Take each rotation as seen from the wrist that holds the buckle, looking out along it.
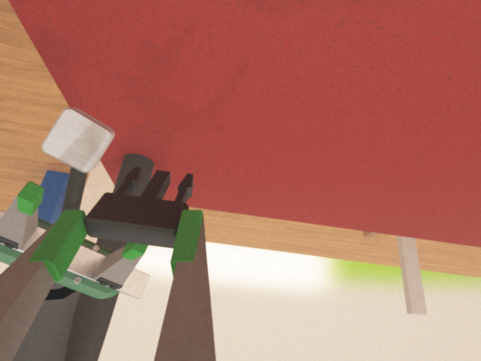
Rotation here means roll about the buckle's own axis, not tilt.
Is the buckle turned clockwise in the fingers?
Yes
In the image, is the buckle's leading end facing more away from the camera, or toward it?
Away
